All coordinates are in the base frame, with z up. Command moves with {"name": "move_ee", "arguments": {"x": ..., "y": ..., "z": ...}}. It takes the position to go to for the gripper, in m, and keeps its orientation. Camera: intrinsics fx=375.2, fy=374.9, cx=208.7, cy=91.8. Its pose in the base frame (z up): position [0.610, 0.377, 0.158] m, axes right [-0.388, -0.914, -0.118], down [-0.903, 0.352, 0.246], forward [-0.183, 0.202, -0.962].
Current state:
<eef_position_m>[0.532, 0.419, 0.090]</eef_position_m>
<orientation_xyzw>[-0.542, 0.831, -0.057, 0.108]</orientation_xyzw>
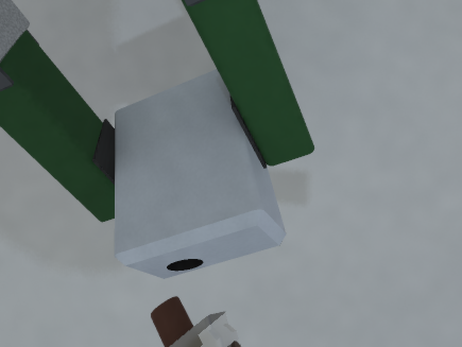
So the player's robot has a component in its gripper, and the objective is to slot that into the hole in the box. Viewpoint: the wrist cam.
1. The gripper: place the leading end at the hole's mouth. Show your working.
Now at [0.532, 0.419, 0.090]
Move by [0.013, -0.013, 0.006]
x: 0.532 + 0.013 = 0.545
y: 0.419 - 0.013 = 0.406
z: 0.090 + 0.006 = 0.096
Answer: {"name": "move_ee", "arguments": {"x": 0.545, "y": 0.406, "z": 0.096}}
